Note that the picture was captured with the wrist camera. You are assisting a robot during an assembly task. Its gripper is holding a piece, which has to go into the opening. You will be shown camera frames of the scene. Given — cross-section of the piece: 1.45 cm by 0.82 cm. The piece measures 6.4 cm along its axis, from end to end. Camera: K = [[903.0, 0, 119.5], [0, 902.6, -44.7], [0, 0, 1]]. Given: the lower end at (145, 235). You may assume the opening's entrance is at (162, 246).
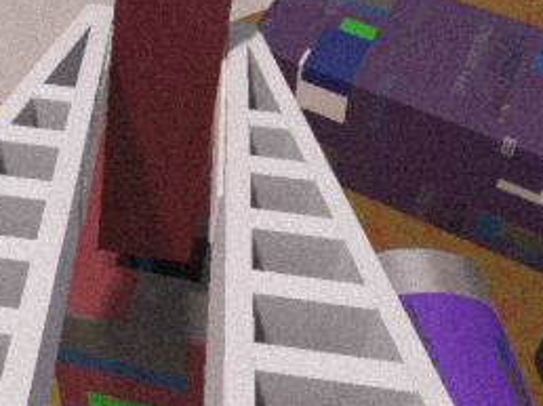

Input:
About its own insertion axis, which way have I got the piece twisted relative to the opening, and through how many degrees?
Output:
Counterclockwise, through 8 degrees.
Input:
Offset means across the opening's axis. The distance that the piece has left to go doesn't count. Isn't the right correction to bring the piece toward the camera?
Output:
No
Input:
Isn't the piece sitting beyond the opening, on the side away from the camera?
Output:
No
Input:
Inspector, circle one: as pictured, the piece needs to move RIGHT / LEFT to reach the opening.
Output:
Right
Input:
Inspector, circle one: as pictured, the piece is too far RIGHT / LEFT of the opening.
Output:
Left
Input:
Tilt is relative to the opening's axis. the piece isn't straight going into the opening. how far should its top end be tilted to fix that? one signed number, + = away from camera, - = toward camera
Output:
-5°
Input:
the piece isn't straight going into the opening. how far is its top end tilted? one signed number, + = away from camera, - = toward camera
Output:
+5°
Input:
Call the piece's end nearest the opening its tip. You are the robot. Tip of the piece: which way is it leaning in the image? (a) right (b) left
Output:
b
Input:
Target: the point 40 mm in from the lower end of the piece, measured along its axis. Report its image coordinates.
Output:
(167, 43)
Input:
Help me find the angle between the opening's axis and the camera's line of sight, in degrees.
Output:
32°
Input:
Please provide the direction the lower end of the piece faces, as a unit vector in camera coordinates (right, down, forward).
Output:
[-0.06, 0.82, 0.57]
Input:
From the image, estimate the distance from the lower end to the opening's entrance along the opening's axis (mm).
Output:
16 mm
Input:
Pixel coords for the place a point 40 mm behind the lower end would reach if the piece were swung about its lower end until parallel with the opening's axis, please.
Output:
(135, 62)
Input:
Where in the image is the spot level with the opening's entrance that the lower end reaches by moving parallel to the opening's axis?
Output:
(148, 289)
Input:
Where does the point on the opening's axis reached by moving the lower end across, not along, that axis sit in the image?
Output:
(159, 191)
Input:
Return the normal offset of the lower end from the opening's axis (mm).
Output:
9 mm
